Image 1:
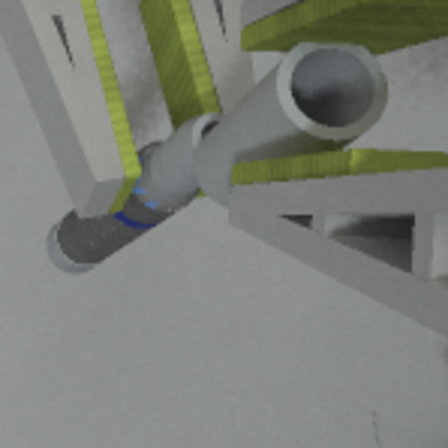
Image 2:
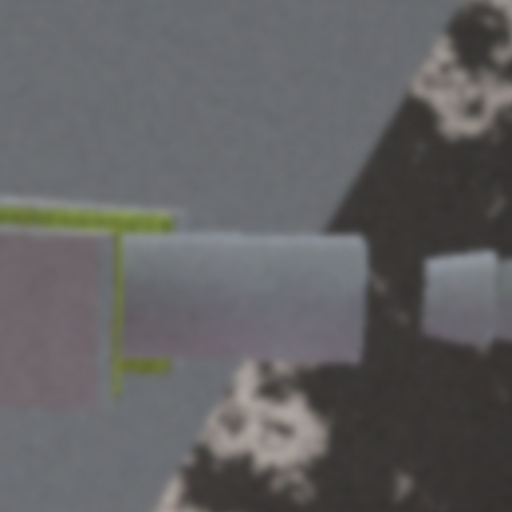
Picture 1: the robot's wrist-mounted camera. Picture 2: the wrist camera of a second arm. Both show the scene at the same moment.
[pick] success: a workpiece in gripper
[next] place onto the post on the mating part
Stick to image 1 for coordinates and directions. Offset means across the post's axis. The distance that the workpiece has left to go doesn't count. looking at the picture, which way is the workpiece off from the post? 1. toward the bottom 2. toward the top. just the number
1
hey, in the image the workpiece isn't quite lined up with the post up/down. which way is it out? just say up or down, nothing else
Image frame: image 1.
down
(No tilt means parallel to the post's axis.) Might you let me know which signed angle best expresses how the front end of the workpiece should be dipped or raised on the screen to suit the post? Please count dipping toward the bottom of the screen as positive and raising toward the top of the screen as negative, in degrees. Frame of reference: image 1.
-3.7°
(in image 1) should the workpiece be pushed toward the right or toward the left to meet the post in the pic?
toward the left
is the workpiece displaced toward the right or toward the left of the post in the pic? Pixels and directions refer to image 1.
toward the right
